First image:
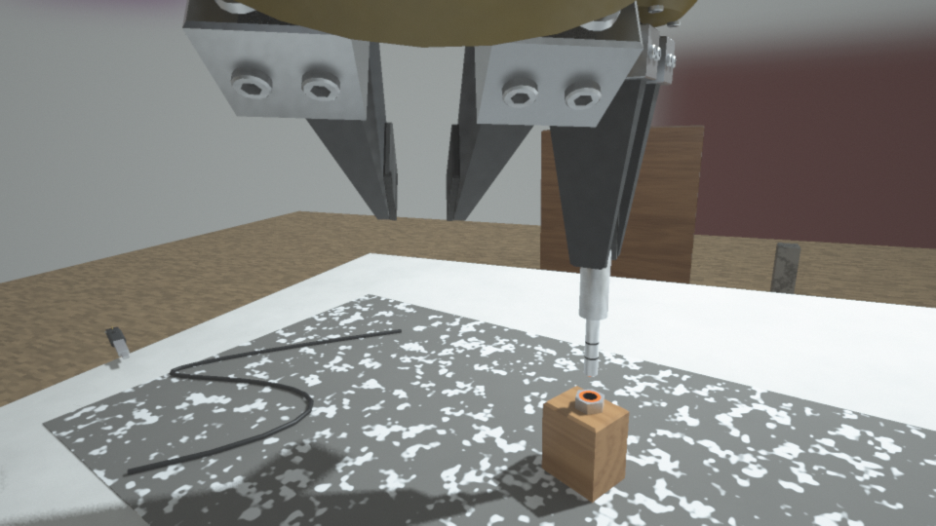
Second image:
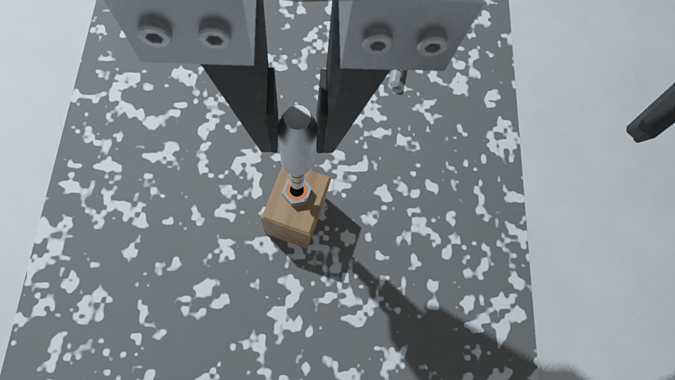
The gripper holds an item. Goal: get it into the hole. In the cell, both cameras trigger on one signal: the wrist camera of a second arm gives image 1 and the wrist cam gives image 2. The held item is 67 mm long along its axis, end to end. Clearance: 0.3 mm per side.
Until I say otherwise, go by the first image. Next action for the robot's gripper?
It's lined up and straight, so guide it straight in.
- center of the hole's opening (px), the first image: x=589, y=396
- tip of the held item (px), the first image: x=590, y=374
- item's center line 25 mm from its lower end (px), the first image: x=592, y=325
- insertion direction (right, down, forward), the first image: [0.03, 0.96, 0.28]
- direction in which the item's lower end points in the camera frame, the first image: [0.02, 0.96, 0.27]
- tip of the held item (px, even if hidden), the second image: x=297, y=182
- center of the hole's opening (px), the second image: x=296, y=189
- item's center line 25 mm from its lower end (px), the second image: x=297, y=164
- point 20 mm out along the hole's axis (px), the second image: x=297, y=176
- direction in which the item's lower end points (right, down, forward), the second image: [-0.09, 0.29, 0.95]
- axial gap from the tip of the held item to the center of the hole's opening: 11 mm
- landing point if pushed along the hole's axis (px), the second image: x=296, y=190
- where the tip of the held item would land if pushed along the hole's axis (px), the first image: x=589, y=396
